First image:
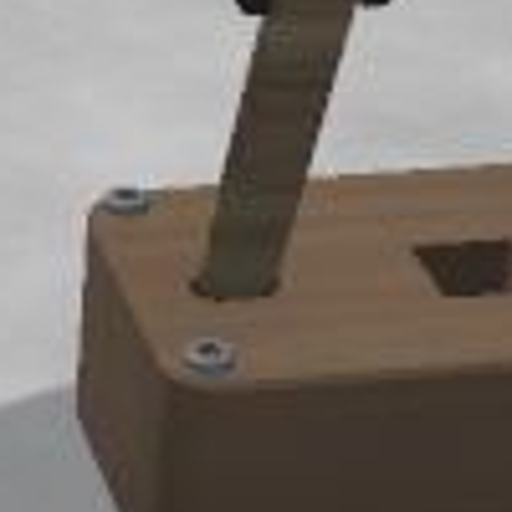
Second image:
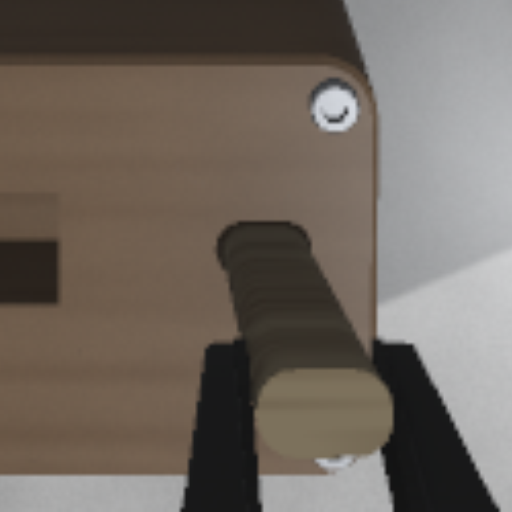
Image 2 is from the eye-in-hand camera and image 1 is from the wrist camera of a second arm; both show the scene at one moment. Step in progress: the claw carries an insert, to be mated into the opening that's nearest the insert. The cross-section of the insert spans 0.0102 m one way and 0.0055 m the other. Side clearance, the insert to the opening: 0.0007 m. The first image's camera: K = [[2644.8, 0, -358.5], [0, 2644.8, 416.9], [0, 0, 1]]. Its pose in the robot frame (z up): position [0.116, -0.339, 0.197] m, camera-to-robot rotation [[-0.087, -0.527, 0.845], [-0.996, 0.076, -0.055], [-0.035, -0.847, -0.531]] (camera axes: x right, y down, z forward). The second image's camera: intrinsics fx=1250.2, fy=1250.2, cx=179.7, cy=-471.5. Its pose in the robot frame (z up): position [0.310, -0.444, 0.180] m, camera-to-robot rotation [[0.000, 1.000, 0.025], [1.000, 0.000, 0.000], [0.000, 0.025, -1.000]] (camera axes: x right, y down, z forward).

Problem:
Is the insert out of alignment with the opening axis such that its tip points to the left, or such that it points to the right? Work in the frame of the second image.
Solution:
left
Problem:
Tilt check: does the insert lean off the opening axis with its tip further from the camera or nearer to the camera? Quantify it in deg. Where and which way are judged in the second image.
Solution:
21° further
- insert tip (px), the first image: (236, 279)
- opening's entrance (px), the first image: (235, 285)
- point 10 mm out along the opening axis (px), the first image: (241, 215)
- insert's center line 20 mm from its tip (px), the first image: (264, 173)
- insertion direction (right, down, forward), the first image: [0.04, 0.85, 0.53]
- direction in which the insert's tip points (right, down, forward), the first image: [0.01, 0.59, 0.81]
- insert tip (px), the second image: (265, 252)
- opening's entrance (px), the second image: (263, 249)
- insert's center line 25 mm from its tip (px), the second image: (283, 301)
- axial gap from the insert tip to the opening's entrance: 1.2 mm
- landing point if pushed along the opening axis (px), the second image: (264, 246)
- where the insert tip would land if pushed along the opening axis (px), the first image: (235, 287)
